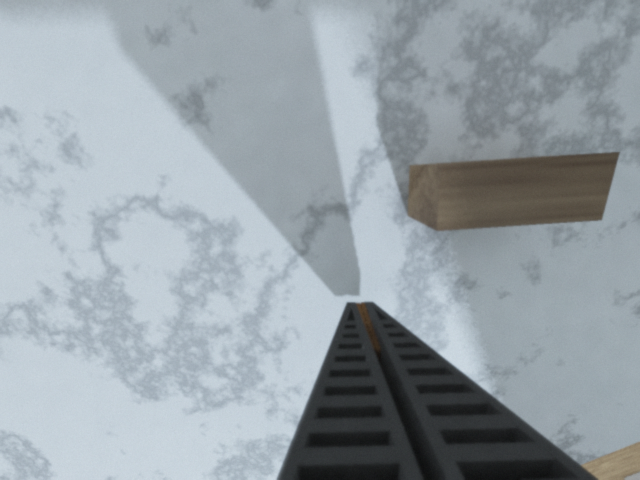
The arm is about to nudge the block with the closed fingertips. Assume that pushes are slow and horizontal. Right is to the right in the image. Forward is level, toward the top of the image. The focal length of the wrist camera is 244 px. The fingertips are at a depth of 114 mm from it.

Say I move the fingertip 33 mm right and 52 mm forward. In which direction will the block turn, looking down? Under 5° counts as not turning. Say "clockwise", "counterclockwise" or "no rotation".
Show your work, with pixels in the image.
The push goes from (359, 312) to (445, 202).
In the image, it goes mostly up.
The center of mass is at (494, 189). Projected to the push's height, it's at (484, 188).
The push's line passes left of the center of mass.
Pushing up, left of the center of mass, turns it clockwise.
Answer: clockwise

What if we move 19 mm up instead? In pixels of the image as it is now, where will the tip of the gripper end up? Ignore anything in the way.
(367, 340)
